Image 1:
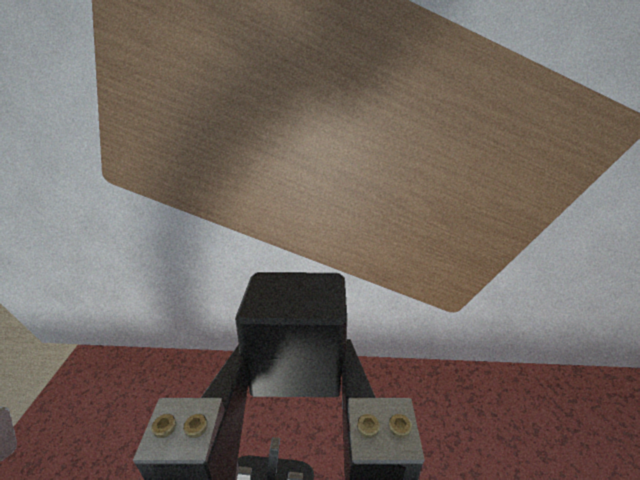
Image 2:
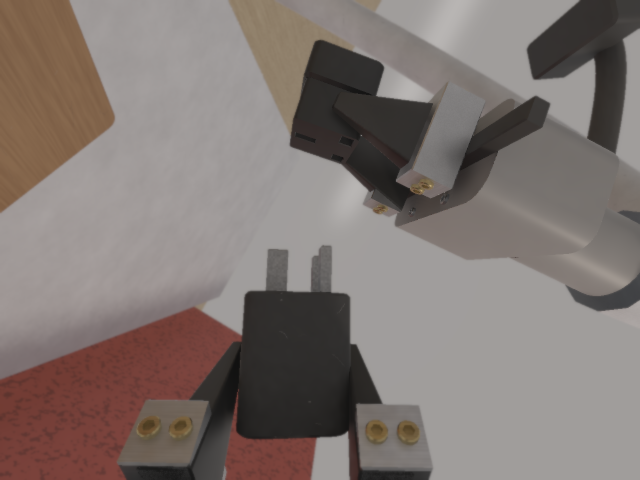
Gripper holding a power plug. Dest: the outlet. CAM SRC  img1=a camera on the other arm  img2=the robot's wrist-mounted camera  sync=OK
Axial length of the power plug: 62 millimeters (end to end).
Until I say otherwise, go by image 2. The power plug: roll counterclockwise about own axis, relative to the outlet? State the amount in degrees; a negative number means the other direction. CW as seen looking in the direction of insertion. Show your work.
Across its tip, its midline runs from [267, 249] to [325, 252]
Matched to the outlet, that would run from [267, 249] to [325, 252]
So it's rolled about 0°
Answer: 0
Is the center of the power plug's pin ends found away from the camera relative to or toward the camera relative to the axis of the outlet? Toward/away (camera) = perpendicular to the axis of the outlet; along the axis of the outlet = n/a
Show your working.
Image 2: tip at [297, 250], outlet at [321, 143]
Image 1: tip at [272, 455], outlet at [297, 367]
Let g be the gap along the axis, d the offset away from image 2's camera, and s the offset to the right in image 2
s ≈ 3.6 mm
In image 2 it looks 41.8 mm out along the axis: 0.93 g + 0.37 d = 41.8
In image 1 it looks -12.7 mm across the axis (right is positive): 0.99 d - 0.15 s = -12.7
Solving: g = 49.8 mm, d = -12.3 mm
Answer: toward
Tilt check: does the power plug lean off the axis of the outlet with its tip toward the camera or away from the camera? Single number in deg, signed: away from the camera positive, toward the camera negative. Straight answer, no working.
6
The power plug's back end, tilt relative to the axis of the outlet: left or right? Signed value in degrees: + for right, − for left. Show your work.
Tip at [297, 250]
50 mm back along its center line: [292, 384]
If it were straight, that would be at [258, 377]
The difference has a component of 34.4 px right
At about 2.68 px/mm, that's 34.4 / 2.68 = 12.8 mm
Its back end leans asin(12.8 / 50) = 15° that way, so its tip points left
Answer: 15
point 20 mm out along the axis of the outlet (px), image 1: [299, 403]
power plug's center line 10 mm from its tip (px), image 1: [270, 474]
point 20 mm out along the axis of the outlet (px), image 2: [308, 185]
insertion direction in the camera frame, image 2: [0.29, -0.95, 0.13]
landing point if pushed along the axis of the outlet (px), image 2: [332, 135]
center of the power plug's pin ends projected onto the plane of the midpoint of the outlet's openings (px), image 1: [265, 373]
